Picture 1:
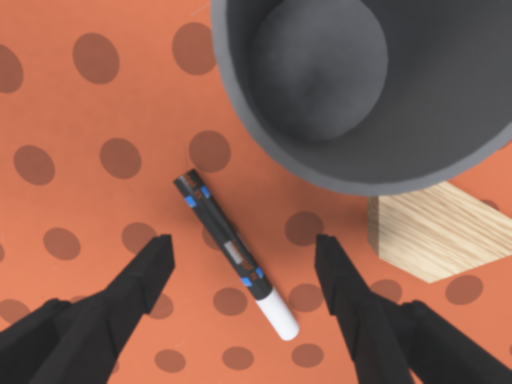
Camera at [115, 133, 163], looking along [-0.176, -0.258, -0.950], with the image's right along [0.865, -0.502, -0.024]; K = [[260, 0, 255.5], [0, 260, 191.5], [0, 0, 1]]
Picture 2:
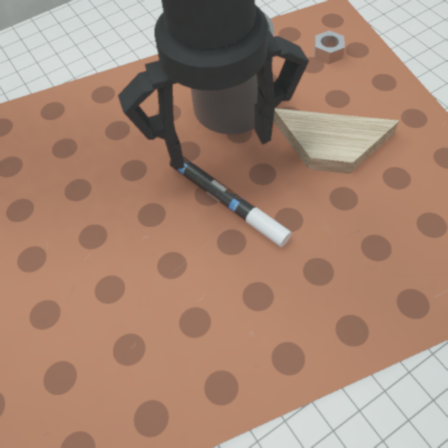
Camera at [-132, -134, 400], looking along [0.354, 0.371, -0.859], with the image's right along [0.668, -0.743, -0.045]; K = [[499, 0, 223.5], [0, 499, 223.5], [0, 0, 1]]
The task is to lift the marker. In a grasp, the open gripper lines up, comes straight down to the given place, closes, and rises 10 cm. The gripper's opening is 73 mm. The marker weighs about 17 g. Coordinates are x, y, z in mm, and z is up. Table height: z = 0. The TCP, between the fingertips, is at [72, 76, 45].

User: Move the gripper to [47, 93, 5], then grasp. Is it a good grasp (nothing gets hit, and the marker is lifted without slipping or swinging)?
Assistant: Yes.
